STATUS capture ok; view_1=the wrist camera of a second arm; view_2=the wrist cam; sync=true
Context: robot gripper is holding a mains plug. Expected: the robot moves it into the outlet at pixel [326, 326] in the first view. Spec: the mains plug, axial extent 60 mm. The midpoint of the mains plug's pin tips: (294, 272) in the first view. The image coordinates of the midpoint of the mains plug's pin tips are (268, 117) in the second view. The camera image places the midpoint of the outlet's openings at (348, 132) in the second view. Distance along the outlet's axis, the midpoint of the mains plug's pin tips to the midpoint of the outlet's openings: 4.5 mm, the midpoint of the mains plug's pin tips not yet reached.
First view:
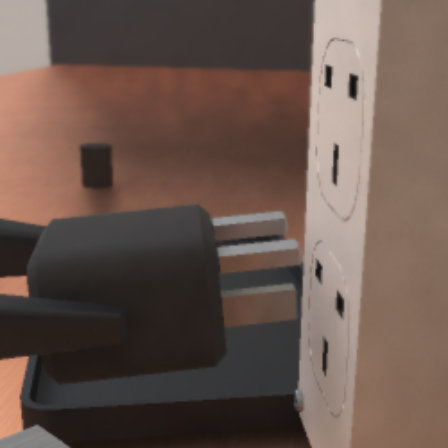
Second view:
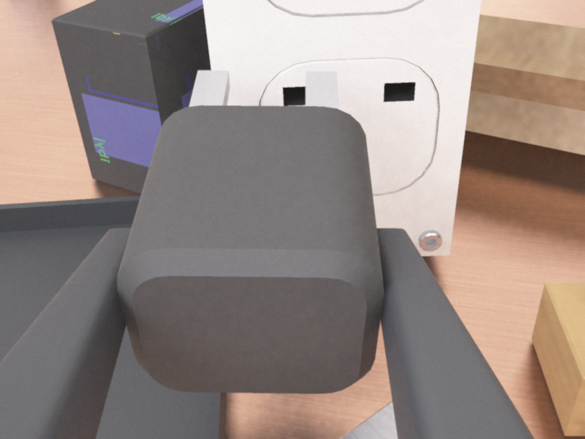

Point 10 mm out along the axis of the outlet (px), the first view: (282, 327)
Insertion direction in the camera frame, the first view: [0.99, -0.02, 0.12]
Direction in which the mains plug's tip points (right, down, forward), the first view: [0.99, -0.11, 0.06]
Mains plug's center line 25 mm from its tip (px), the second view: (263, 190)
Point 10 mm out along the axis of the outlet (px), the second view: (351, 155)
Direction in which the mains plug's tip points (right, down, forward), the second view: [0.02, -0.67, 0.75]
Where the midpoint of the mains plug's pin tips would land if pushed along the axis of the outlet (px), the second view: (269, 108)
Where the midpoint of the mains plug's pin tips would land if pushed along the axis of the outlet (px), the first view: (312, 272)
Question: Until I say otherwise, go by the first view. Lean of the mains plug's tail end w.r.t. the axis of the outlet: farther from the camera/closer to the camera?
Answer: Farther
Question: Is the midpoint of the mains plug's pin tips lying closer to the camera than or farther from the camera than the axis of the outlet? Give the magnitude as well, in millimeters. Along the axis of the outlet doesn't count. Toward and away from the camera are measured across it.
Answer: 14.0 mm farther
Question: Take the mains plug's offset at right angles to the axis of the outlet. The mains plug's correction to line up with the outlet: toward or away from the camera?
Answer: Toward
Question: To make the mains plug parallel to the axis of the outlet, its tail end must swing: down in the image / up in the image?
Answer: Up
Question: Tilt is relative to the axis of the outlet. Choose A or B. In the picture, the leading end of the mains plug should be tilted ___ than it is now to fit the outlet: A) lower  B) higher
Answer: A
